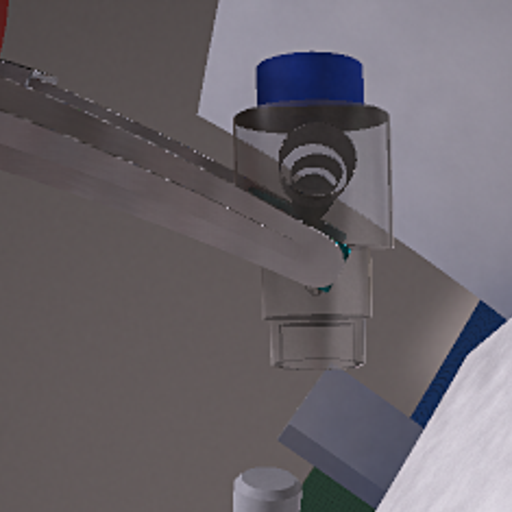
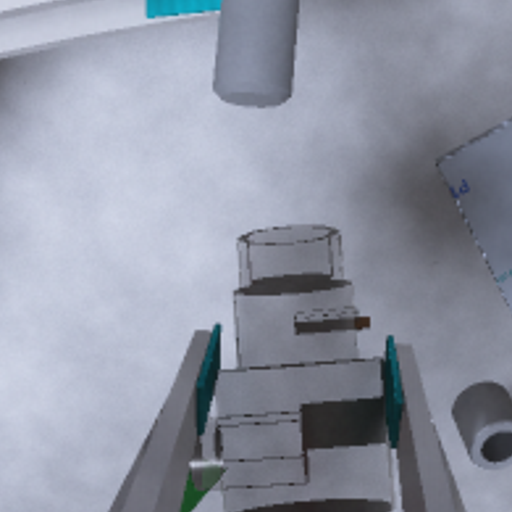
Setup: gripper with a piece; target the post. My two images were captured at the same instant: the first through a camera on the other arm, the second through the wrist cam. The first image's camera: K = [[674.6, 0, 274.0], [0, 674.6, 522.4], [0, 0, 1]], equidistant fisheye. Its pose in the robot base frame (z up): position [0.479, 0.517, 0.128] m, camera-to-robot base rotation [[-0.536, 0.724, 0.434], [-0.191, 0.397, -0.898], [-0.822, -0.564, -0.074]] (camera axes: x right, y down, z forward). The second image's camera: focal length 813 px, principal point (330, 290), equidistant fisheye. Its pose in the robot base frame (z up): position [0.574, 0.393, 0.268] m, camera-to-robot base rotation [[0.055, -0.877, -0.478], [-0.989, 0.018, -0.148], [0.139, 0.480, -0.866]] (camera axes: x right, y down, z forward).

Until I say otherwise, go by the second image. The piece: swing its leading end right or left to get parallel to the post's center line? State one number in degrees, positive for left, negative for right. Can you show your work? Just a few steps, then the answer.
Leading end at (288, 235)
50 mm back along its center line: (309, 502)
If it were straight, that would be at (271, 497)
The difference has a component of 36.6 px right
At about 5.28 px/mm, that's 36.6 / 5.28 = 6.9 mm
Its back end leans asin(6.9 / 50) = 8° that way, so its leading end points left
So: -8
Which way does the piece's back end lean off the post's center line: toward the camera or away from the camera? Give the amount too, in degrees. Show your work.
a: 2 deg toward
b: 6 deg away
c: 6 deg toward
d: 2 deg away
If it were straight, the piece would be seen about 86° from end-on
It's seen about 80° from end-on
Its back end leans 86 - 80 = 6° toward the camera, so its leading end points away from the camera
So: c
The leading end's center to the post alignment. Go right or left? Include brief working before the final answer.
Leading end at (288, 235), post at (251, 100)
Gap along the axis ≈ 23.6 mm
Pushed straight on, it lands at (297, 113)
Its miss has a component of 46.7 px right
Scale that way ≈ 5.36 px/mm
Offset = 46.7 / 5.36 = 8.7 mm
So: left
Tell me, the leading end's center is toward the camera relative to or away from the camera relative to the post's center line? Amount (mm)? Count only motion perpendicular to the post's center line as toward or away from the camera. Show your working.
The second image: leading end at (288, 235), post at (251, 100)
The first image: leading end at (318, 363), post at (268, 478)
Let g be the gap along the axis, d the offset away from the second image's camera, and s the offset to the right in the second image
s ≈ 8.7 mm
In the second image it looks 24.7 mm out along the axis: 0.97 g + 0.23 d - 0.01 s = 24.7
In the first image it looks 8.8 mm across the axis (right is positive): 0.99 d + 0.11 s = 8.8
Solving: g = 23.7 mm, d = 7.9 mm
So: away, 7.9 mm
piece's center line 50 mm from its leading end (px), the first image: (311, 127)
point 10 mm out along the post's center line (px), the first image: (271, 434)
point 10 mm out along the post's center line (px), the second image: (247, 154)
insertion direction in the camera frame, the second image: [0.07, -1.00, 0.01]
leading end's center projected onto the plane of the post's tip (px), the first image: (308, 465)
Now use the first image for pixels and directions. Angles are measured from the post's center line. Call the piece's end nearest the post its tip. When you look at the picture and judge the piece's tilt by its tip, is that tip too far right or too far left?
The tip is too far right.
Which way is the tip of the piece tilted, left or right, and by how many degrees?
Right, 6 degrees
